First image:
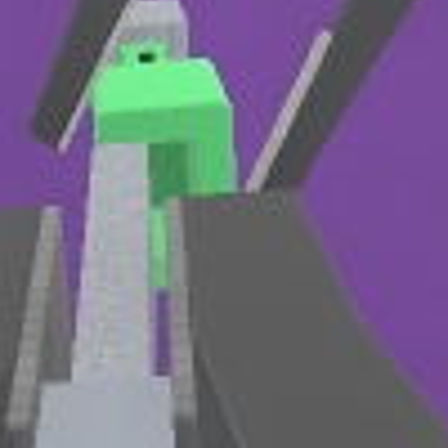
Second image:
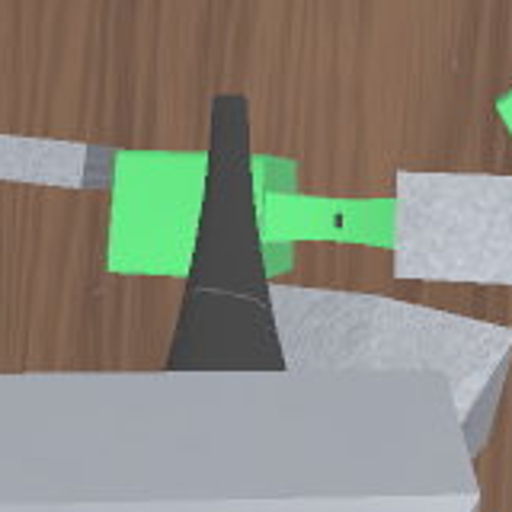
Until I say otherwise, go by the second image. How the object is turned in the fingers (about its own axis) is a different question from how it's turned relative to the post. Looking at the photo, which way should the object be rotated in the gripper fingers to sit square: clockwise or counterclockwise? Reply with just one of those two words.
counterclockwise
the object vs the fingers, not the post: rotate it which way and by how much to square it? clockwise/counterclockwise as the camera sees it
counterclockwise, 30°
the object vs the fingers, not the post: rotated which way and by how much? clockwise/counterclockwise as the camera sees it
clockwise, 30°
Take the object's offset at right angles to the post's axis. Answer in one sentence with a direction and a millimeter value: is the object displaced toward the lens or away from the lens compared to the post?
It is displaced 2.4 mm away from the lens.
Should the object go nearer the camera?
Yes
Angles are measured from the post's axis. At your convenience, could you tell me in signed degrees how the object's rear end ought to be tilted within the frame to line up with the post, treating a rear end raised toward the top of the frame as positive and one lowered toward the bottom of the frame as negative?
-4°
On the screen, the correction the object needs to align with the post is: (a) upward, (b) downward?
(a) upward
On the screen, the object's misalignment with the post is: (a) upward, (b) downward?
(b) downward
